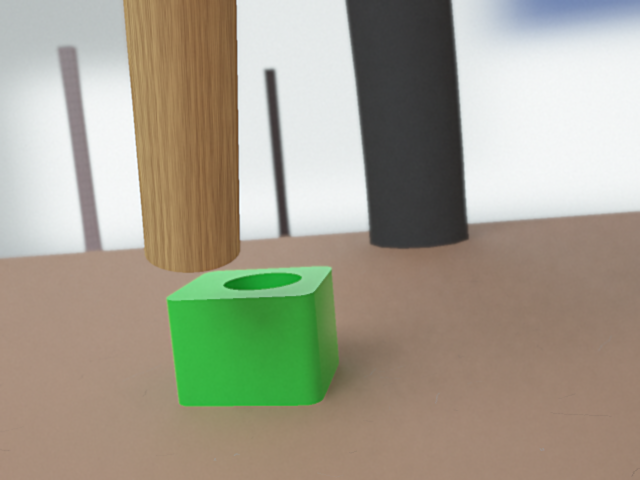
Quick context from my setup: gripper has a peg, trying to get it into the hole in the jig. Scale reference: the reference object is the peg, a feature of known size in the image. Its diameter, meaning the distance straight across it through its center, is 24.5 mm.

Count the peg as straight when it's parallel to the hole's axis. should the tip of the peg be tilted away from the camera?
no

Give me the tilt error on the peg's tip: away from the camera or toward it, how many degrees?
Away from the camera, 19°

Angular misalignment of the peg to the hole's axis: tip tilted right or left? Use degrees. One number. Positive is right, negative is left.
-4

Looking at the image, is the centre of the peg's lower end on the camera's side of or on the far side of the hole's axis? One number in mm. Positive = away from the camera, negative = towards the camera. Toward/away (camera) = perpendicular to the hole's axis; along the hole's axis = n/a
-34.4

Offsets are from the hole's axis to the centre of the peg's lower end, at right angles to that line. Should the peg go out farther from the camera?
Yes
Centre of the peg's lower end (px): [193, 249]
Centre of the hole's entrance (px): [262, 281]
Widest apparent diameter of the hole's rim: 79 px
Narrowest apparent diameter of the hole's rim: 16 px
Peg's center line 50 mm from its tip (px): [183, 53]
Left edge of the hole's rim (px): [223, 285]
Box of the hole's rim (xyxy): [223, 272, 301, 290]
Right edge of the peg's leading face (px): [240, 247]
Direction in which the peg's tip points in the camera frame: [-0.04, 0.89, 0.45]
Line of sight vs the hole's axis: 78°
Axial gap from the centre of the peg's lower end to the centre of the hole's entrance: 17.5 mm
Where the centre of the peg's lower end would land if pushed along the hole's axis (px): [200, 314]
